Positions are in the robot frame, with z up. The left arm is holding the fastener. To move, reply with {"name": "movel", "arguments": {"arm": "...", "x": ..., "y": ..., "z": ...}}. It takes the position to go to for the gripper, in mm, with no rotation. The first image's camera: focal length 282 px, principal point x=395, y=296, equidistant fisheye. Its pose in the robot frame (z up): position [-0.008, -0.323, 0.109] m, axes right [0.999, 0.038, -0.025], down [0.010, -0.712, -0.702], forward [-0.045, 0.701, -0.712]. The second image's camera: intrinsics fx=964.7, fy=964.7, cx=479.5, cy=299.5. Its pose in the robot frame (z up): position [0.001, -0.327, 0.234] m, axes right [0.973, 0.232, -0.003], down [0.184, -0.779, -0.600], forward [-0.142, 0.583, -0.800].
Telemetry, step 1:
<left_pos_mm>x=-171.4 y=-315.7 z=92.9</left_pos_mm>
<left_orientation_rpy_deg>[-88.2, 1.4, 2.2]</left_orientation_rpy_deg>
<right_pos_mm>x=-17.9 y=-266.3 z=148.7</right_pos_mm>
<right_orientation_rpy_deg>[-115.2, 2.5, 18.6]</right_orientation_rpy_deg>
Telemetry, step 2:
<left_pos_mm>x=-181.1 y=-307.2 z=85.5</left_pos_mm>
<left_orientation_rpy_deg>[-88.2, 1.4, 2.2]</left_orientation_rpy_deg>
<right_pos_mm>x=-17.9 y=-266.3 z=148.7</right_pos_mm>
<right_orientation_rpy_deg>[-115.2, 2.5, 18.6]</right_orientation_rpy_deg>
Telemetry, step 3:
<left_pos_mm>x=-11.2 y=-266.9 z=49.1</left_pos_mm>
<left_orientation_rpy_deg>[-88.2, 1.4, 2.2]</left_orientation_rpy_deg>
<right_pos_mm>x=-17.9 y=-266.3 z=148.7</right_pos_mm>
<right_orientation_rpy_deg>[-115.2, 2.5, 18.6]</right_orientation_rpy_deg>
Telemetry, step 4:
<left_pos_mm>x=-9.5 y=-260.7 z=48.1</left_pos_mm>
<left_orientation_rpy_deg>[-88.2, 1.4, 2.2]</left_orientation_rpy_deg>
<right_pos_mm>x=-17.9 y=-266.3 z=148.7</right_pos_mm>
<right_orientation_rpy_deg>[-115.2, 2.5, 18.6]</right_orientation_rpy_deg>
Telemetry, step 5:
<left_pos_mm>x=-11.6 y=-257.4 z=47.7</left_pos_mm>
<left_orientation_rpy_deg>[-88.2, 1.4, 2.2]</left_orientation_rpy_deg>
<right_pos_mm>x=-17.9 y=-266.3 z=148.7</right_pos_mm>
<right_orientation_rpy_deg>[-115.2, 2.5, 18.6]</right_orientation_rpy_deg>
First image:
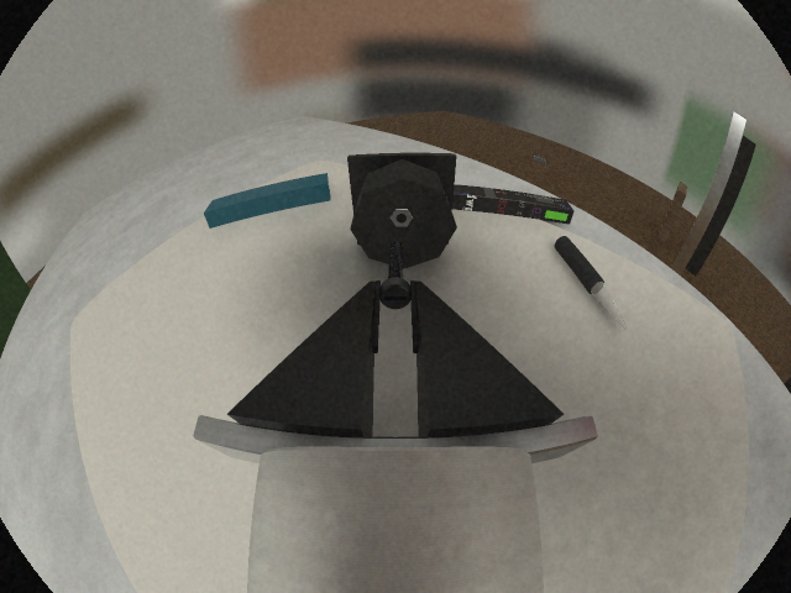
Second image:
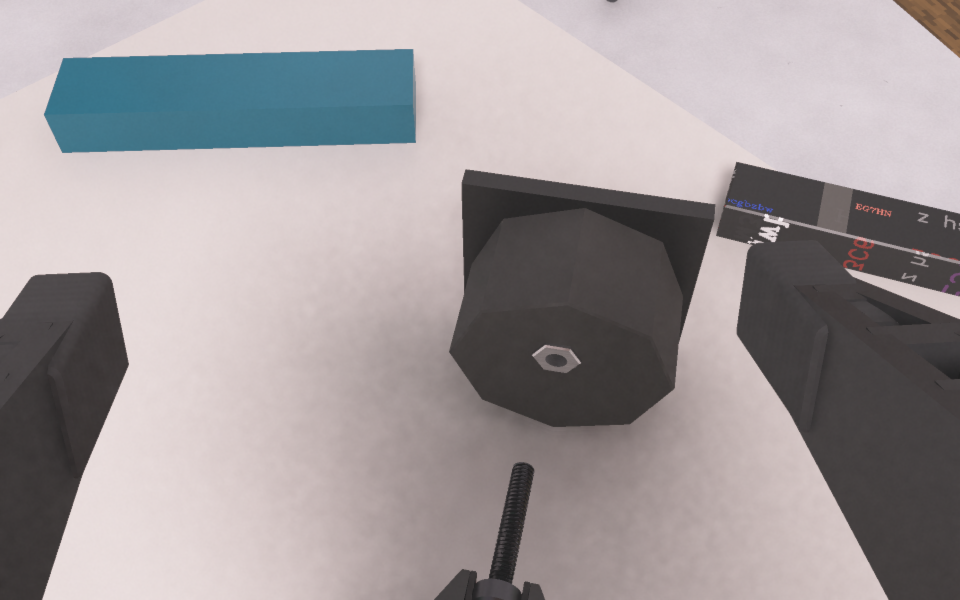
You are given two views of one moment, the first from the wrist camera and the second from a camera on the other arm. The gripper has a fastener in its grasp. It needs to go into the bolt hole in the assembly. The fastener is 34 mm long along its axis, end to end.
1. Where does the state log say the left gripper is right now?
x=-11.6 y=-257.4 z=47.7
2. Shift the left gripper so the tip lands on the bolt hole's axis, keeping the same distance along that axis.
{"name": "movel", "arguments": {"arm": "left", "x": -9.1, "y": -257.3, "z": 41.3}}
